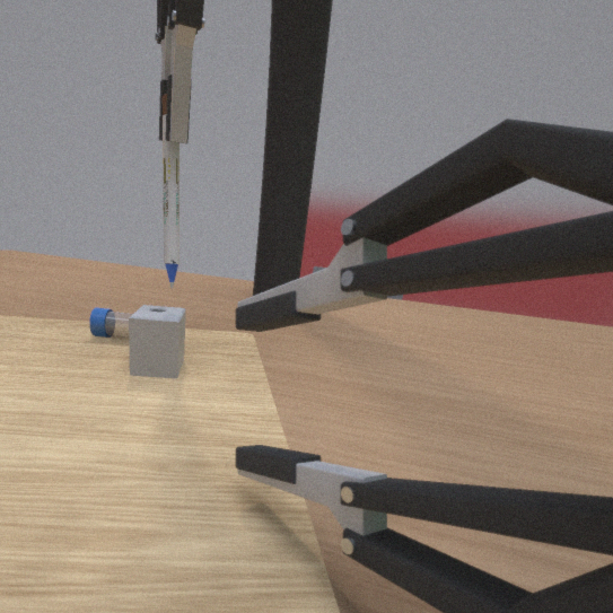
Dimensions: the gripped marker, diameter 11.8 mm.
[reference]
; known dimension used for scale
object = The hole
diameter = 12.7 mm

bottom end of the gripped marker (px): (171, 288)
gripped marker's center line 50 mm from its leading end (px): (171, 217)
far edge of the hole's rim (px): (157, 308)
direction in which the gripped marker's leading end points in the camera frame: [-0.03, 0.97, 0.23]
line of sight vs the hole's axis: 79°
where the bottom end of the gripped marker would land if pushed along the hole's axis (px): (171, 310)
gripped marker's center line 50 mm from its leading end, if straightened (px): (173, 216)
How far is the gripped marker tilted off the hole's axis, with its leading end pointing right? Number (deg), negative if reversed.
1
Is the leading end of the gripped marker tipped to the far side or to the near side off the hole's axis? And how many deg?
near side, 9°
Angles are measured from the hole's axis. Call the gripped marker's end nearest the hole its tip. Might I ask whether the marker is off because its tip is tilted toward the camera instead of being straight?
Yes
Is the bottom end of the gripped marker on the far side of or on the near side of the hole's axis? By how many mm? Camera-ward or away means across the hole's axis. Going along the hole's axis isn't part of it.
Unclear from this view: somewhere between 7.0 mm to the near side and 11.0 mm to the far side. A closer look or another angle would help.
